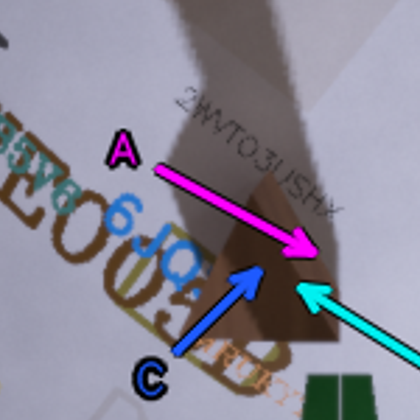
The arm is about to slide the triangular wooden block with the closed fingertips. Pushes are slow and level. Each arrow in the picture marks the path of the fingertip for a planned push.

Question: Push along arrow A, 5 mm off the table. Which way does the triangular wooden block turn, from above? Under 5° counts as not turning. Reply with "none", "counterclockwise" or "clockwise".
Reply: clockwise
